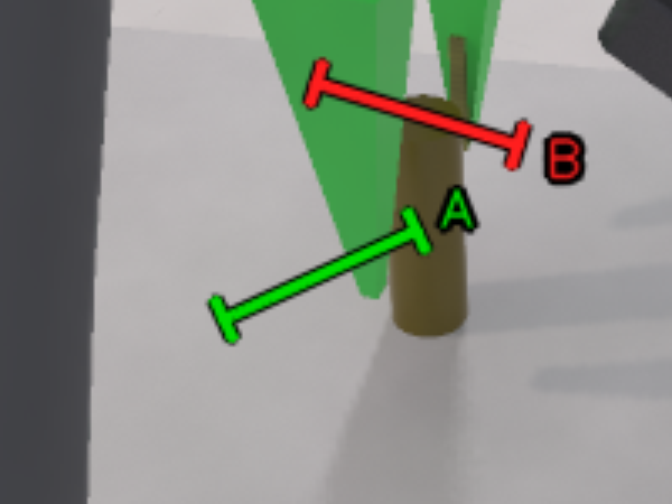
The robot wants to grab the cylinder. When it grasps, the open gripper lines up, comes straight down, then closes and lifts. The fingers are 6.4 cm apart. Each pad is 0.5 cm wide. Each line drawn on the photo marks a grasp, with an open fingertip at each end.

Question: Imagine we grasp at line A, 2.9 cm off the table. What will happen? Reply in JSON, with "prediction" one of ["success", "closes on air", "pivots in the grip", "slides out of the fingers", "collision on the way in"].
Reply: {"prediction": "collision on the way in"}
